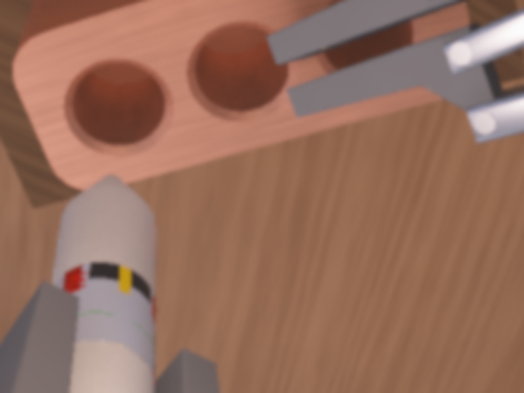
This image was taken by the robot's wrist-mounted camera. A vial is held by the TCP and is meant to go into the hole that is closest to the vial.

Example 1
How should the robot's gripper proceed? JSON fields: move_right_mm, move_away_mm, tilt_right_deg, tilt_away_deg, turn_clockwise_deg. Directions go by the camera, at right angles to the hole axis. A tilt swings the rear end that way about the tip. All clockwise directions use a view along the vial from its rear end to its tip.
{"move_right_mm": 0.3, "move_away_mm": -0.8, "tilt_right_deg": 0, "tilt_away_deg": 0, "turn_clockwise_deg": 0}

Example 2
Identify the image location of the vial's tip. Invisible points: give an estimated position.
[111, 184]

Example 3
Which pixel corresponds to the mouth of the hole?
[118, 108]

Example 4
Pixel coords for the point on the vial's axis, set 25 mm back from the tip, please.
[106, 248]

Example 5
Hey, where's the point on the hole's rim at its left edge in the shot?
[71, 105]

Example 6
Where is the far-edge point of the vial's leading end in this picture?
[110, 193]

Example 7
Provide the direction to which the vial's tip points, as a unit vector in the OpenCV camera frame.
[0.05, -0.61, 0.79]

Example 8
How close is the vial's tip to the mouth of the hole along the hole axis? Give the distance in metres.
0.0358 m

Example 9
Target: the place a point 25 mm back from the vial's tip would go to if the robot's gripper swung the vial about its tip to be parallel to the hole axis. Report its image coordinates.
[106, 248]
